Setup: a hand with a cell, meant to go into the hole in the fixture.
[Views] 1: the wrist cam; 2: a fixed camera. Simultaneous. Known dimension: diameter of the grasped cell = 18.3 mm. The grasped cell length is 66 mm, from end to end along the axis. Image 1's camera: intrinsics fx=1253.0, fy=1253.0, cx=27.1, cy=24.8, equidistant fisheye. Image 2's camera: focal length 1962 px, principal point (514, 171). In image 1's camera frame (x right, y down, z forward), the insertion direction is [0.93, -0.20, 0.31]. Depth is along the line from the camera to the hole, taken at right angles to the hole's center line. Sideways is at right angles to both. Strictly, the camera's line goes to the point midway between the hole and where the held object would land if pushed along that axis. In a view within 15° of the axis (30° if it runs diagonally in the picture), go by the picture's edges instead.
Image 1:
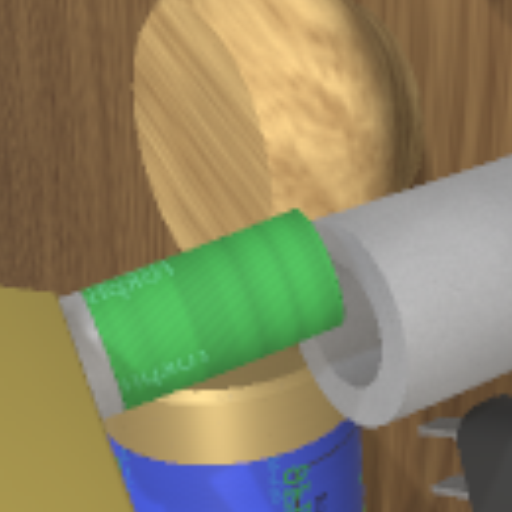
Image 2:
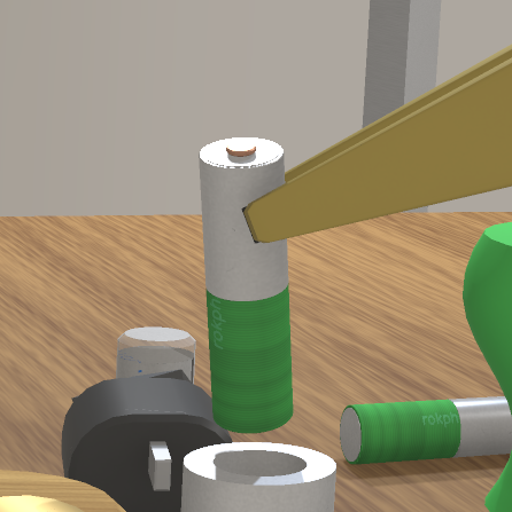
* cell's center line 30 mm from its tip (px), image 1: (124, 342)
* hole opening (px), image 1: (343, 324)
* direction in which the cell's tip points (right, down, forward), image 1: [0.94, -0.33, 0.08]
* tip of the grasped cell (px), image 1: (318, 266)
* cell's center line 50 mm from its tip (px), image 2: (244, 215)
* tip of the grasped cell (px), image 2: (253, 414)
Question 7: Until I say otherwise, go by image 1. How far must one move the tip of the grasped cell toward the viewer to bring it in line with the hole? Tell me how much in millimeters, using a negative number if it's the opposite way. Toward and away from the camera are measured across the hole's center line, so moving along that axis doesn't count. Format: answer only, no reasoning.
-11.5
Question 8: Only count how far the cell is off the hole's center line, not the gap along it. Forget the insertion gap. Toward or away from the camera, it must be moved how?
Away from the camera
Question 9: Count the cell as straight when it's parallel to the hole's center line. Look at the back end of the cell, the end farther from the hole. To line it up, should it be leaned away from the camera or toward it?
Toward it
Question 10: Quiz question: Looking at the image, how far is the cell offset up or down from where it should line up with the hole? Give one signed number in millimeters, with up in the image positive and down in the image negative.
+9.4 mm
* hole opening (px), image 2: (260, 462)
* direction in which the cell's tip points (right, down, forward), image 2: [-0.01, 0.92, 0.38]
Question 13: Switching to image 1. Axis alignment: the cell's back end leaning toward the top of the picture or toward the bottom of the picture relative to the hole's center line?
down
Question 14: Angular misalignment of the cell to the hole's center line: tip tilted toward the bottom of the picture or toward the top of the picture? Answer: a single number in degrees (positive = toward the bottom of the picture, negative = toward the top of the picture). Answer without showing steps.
-3
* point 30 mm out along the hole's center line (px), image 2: (267, 331)
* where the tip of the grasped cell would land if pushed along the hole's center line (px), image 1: (358, 253)
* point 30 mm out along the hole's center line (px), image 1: (170, 384)
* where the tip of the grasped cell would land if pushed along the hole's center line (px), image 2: (251, 444)
